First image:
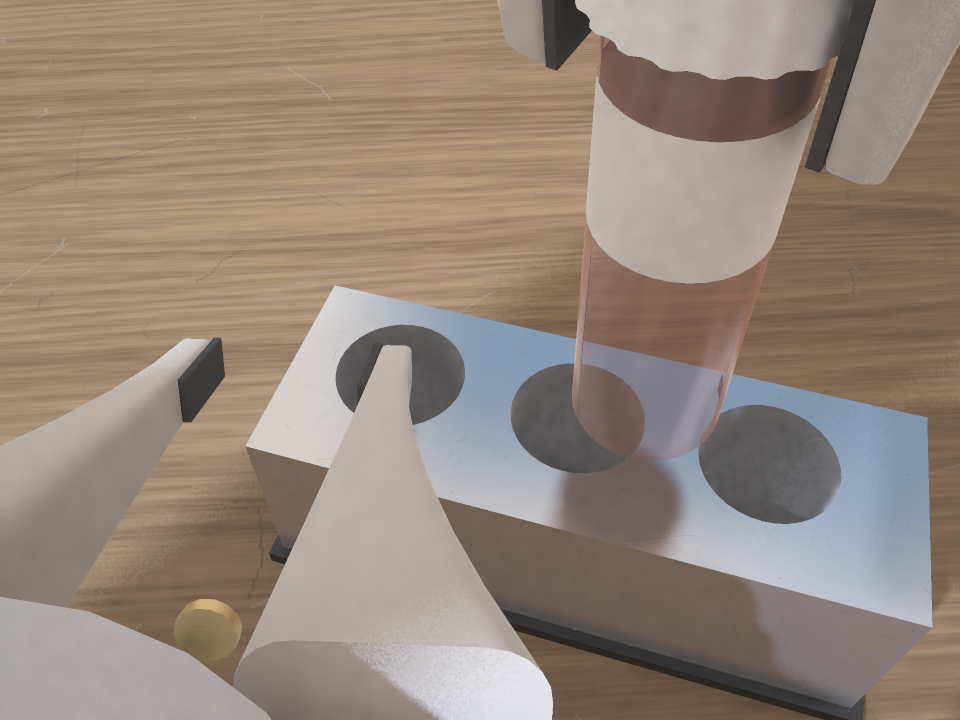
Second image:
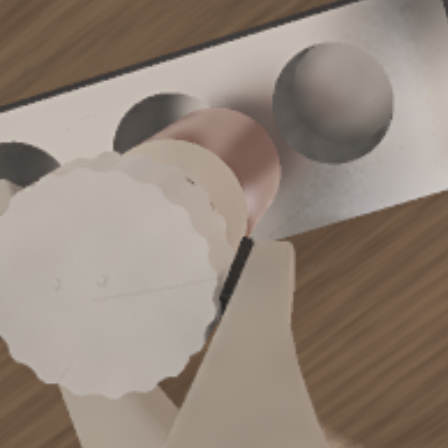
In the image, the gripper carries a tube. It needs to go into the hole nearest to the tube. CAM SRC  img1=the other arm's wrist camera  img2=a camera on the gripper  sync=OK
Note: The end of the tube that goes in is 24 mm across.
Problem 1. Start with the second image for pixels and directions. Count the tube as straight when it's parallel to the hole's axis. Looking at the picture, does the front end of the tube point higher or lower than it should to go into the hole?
higher

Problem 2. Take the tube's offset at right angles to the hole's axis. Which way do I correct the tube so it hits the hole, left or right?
left

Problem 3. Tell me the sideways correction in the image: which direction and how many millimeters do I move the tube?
Left, 12.0 mm

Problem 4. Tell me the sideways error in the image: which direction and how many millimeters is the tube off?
Right, 12.0 mm

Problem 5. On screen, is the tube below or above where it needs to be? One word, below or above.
below

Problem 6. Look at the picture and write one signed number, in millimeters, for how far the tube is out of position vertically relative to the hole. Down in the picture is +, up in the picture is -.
+1.3 mm
